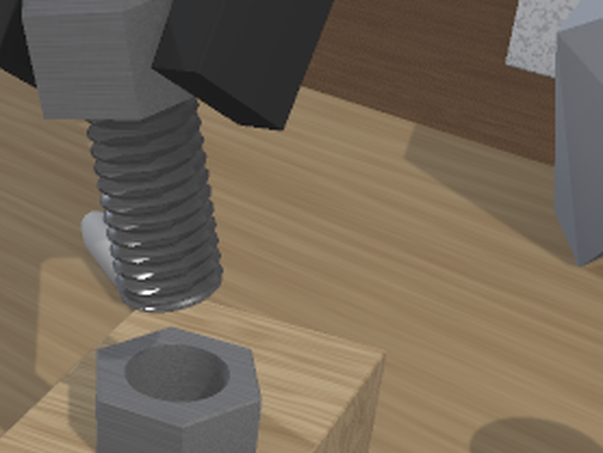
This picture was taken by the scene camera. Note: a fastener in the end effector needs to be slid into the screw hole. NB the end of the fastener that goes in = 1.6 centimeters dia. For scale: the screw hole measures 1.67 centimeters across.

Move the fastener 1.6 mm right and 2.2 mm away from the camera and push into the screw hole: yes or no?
No. Tilt the fastener's rear end 11° right, pivoting on its tip. Then make that move, and push it straight in.
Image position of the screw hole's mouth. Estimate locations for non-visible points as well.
(177, 372)
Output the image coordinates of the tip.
(171, 287)
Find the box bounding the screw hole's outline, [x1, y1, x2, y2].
[124, 344, 230, 402]
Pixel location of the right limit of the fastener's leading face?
(220, 281)
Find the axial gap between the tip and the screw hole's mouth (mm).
16.3 mm
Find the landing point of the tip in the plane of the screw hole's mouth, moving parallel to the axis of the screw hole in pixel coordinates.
(166, 379)
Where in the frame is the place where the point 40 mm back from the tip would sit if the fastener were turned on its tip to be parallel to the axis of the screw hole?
(186, 12)
